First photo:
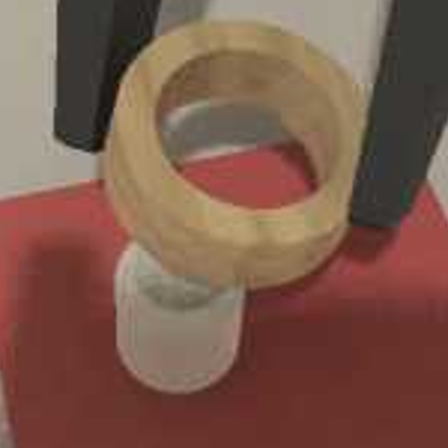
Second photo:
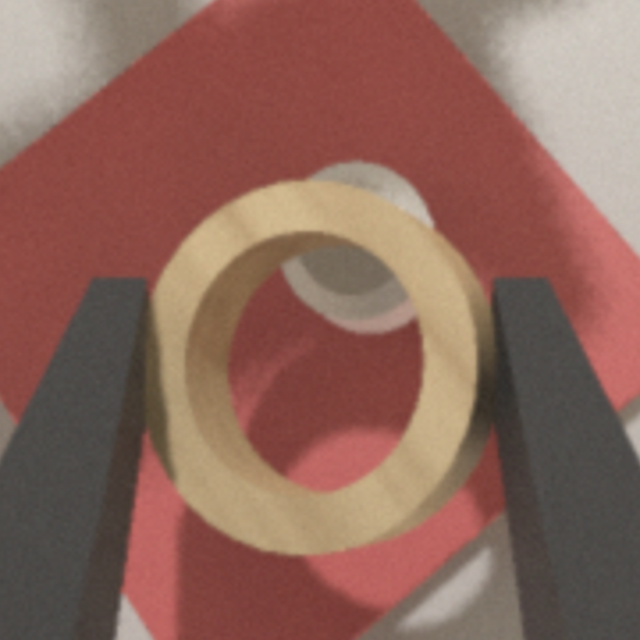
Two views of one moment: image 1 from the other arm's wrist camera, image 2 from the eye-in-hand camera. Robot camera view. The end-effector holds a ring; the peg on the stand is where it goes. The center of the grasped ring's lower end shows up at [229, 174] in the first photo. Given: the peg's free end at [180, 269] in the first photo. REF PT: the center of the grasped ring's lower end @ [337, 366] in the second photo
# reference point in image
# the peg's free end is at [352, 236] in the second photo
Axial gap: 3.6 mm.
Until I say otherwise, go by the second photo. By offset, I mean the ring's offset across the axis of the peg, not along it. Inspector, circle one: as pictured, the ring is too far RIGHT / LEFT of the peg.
Left

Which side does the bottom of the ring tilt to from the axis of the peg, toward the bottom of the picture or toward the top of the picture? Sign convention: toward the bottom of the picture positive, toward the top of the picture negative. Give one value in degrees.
0

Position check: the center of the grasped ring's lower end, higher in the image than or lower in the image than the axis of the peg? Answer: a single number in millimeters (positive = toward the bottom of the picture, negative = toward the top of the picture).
12

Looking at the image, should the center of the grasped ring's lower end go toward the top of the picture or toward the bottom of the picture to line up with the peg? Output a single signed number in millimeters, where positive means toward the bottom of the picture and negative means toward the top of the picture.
-12

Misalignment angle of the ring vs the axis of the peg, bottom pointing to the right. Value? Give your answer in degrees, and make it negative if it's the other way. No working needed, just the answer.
10

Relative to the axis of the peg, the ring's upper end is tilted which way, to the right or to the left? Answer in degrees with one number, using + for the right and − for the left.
-10
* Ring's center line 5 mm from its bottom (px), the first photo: [239, 151]
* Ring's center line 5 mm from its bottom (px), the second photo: [320, 363]
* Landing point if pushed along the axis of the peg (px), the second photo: [343, 368]
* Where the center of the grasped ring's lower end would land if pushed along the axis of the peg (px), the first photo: [227, 193]
